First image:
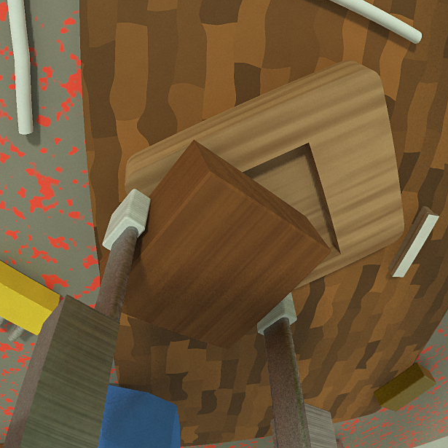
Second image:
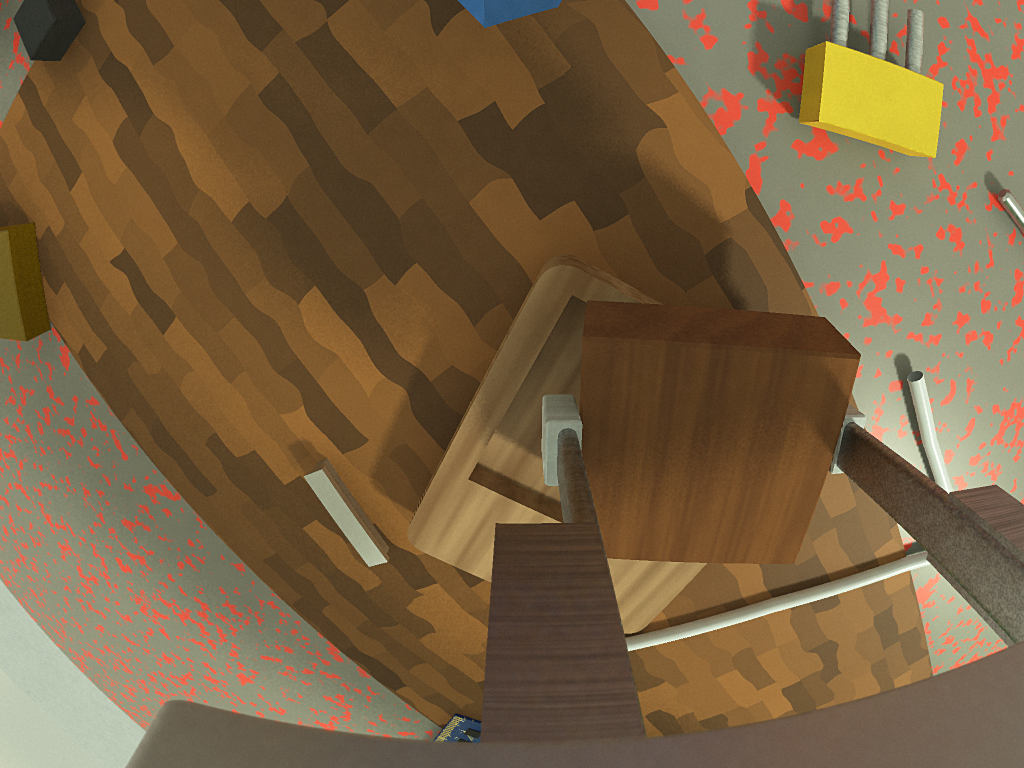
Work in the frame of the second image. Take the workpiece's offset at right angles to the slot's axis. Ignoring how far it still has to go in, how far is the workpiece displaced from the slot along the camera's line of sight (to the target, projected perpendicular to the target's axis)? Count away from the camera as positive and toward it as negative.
-5 mm
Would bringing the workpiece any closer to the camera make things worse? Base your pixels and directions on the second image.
Yes
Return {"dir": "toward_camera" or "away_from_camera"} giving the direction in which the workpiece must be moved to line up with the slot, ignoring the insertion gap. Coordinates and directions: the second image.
{"dir": "away_from_camera"}
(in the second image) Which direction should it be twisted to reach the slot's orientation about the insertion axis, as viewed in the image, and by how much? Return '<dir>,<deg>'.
clockwise,27
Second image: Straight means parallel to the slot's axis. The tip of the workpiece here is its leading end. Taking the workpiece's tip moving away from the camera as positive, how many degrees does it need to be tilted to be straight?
2°
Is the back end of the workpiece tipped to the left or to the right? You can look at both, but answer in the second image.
left
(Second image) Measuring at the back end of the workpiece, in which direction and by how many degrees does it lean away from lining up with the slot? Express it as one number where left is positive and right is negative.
+4°
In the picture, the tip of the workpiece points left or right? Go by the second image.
right
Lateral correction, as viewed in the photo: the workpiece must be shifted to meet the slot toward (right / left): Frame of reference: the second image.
Left
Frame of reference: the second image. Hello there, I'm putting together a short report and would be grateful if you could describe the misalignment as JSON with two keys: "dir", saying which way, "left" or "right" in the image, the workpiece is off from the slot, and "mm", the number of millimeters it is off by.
{"dir": "right", "mm": 22}
